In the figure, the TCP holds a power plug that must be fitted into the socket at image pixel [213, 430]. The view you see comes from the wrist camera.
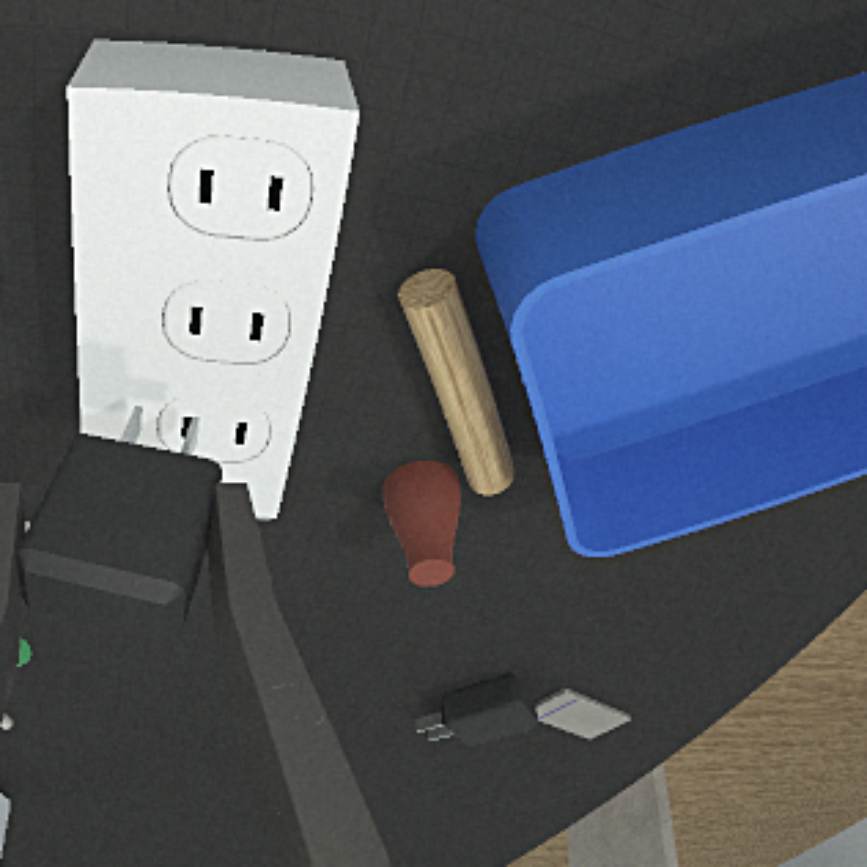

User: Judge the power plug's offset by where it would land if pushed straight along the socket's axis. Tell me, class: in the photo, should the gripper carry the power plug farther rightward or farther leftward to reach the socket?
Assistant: It should carry it farther rightward.
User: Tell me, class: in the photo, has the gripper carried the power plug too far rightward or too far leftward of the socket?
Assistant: It has carried it too far leftward.
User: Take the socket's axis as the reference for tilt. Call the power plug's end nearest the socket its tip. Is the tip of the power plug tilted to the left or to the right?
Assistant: The tip is tilted to the right.
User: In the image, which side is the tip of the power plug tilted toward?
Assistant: Right
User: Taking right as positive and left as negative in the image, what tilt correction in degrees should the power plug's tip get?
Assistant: -8.5°
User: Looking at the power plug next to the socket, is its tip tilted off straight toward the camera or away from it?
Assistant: Its tip is tilted off away from the camera.
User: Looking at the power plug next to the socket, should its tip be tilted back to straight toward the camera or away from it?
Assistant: Its tip should be tilted back toward the camera.
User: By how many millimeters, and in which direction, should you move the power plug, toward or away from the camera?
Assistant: 9.9 mm away from the camera
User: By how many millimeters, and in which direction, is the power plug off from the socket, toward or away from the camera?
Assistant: 9.9 mm toward the camera
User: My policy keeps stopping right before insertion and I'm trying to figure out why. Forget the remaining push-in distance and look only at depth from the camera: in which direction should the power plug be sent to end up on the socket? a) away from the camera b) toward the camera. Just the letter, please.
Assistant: a
